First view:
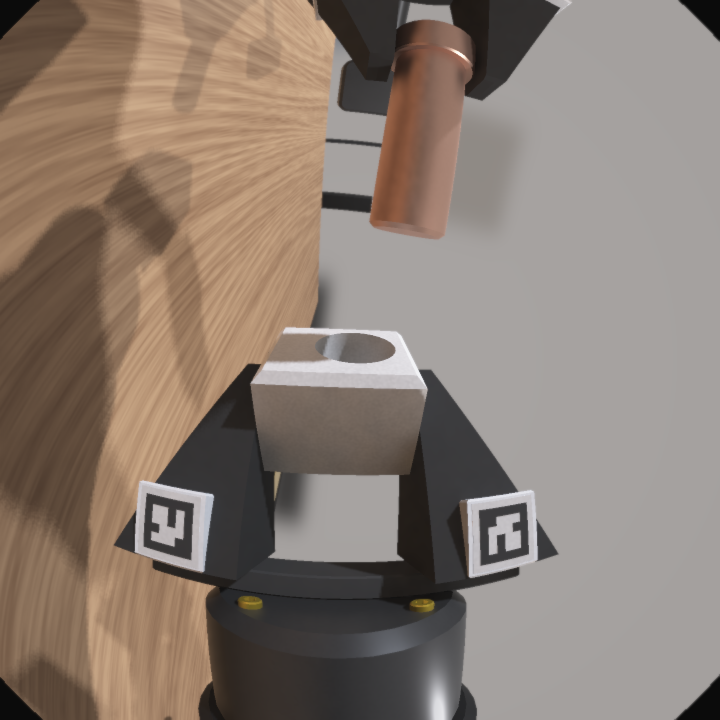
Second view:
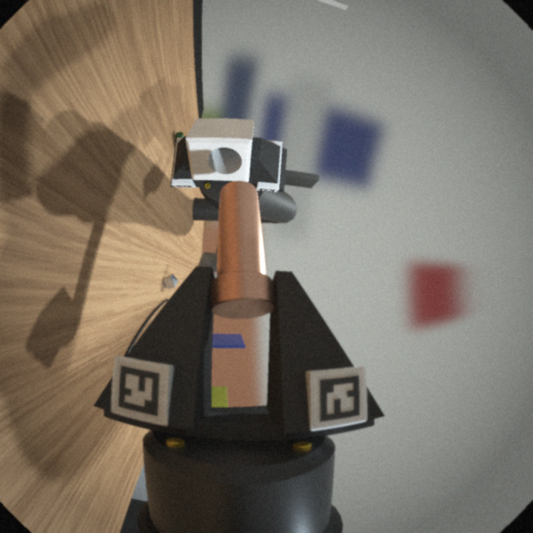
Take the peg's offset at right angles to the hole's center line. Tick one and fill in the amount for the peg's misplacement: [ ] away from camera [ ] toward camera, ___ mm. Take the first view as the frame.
Away from camera, 3.7 mm
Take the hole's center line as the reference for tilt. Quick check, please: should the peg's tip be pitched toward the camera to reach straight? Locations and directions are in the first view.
No
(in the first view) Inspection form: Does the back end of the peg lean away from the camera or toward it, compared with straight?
The back end leans 4° away from the camera.
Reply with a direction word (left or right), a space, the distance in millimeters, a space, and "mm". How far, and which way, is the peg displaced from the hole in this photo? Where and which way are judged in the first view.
right 10.6 mm
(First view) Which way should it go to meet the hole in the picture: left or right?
Left
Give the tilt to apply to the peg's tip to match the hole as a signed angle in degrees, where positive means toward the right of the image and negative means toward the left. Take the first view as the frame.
+5°
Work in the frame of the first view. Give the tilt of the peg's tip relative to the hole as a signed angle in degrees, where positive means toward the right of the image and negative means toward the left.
-5°
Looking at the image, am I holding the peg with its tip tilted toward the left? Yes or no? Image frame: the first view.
Yes
